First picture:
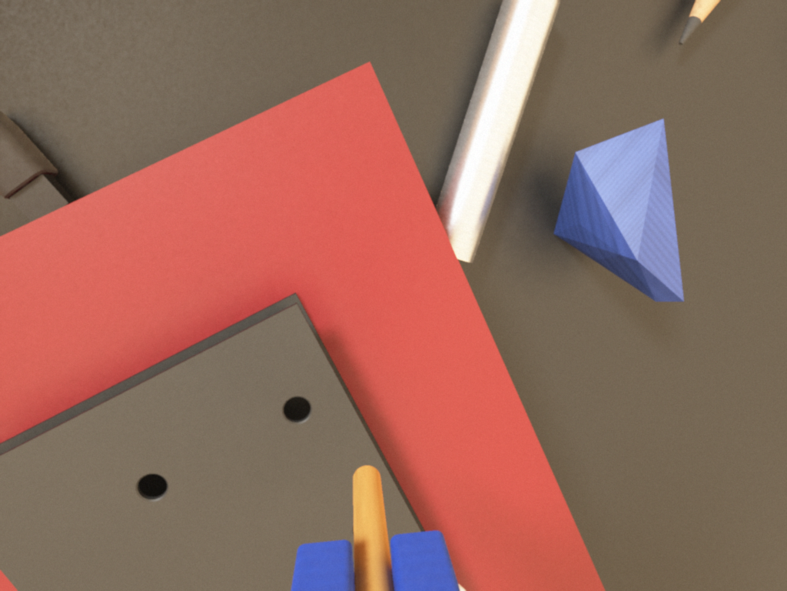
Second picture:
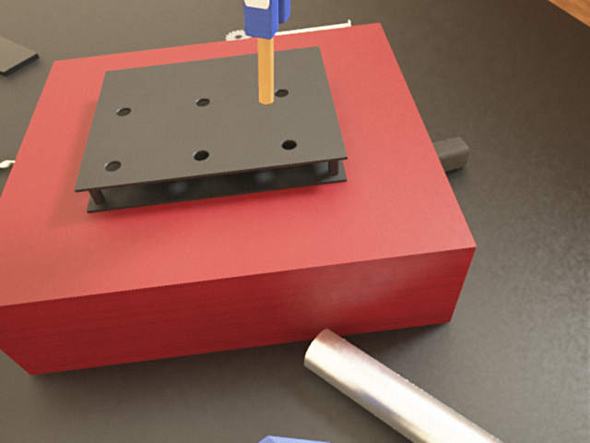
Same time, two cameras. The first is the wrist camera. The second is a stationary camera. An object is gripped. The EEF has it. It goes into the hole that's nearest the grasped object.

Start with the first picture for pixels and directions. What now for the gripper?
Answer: Swing the object's rear end 6° right and 4° away from the camera, pivoting on its tip. Move the object 12.8 mm left and 3.7 mm towards the camera. Then slide it straight in.
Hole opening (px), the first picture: (297, 410)
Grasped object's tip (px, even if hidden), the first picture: (366, 476)
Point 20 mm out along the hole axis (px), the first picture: (299, 446)
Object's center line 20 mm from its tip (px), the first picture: (370, 532)
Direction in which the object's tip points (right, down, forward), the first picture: [-0.08, -0.13, 0.99]
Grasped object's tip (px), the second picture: (266, 102)
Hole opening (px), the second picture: (289, 144)
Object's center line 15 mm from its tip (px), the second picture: (265, 66)
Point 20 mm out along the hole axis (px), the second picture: (285, 108)
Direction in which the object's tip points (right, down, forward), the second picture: [-0.03, 0.71, 0.70]
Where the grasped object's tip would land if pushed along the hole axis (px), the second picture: (274, 162)
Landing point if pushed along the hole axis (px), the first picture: (348, 413)
